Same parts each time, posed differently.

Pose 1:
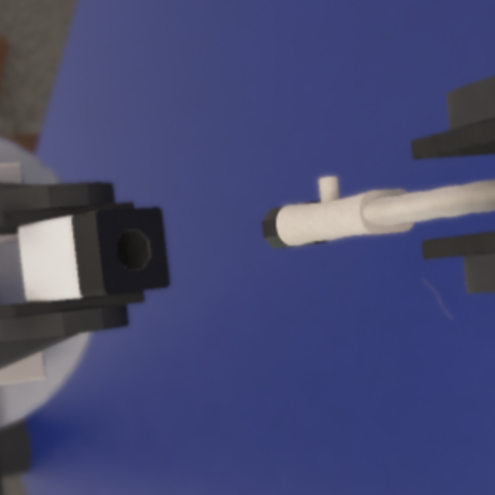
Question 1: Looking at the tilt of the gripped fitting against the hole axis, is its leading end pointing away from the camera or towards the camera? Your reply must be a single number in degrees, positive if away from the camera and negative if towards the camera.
4.1
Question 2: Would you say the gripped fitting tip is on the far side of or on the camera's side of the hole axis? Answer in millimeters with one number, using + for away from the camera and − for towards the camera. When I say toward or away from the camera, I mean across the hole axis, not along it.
0.0
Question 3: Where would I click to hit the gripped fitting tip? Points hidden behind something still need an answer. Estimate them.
(277, 228)
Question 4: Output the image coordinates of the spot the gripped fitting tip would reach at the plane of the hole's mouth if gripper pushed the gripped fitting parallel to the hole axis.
(134, 249)

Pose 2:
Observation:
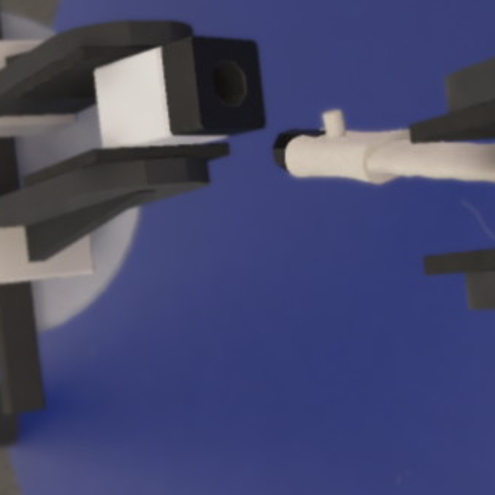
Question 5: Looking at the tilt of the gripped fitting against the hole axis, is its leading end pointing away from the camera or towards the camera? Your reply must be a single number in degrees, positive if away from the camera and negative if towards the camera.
11.7
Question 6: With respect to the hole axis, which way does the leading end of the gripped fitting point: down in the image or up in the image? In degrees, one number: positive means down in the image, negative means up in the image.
-8.4
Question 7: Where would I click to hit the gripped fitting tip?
(288, 150)
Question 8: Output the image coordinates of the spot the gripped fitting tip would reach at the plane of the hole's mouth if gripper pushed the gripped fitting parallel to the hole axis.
(236, 161)

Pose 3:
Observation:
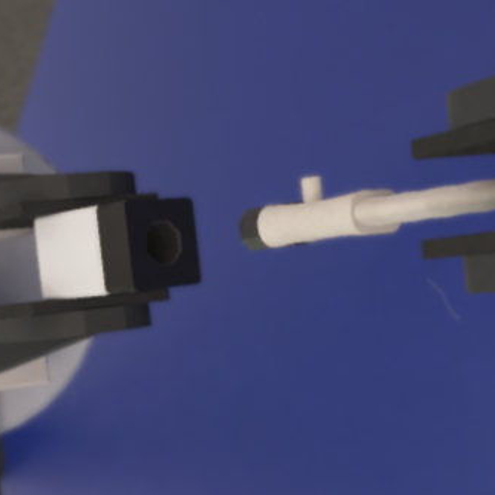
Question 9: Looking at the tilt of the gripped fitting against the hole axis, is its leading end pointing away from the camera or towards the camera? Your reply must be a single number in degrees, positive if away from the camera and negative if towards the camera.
0.0
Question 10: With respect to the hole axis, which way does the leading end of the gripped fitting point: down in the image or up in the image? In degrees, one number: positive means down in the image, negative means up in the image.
0.0
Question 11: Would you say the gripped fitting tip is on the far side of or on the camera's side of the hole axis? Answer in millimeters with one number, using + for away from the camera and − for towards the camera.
0.0
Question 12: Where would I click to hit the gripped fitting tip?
(253, 229)
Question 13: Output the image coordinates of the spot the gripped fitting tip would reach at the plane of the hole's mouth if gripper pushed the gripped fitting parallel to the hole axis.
(164, 243)
